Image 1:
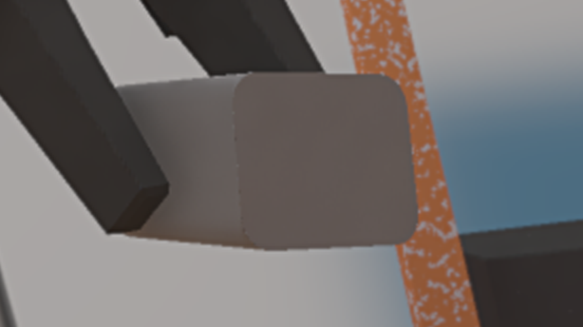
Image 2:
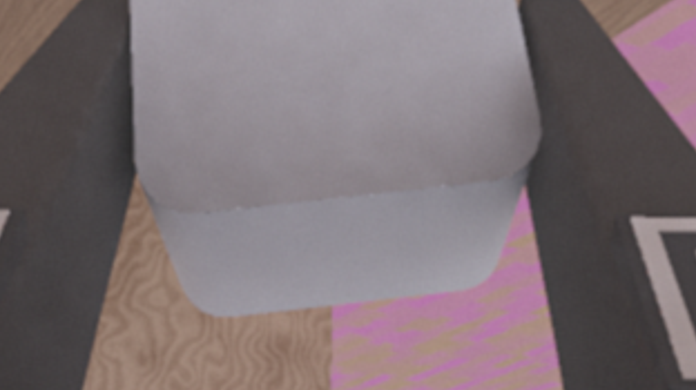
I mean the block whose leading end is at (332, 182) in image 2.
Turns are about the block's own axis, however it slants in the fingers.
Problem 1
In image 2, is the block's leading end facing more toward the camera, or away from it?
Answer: Away
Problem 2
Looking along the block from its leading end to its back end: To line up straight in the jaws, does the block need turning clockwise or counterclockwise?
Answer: Counterclockwise
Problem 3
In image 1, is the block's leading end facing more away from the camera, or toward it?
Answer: Toward
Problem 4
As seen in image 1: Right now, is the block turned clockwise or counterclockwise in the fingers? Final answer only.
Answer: Clockwise
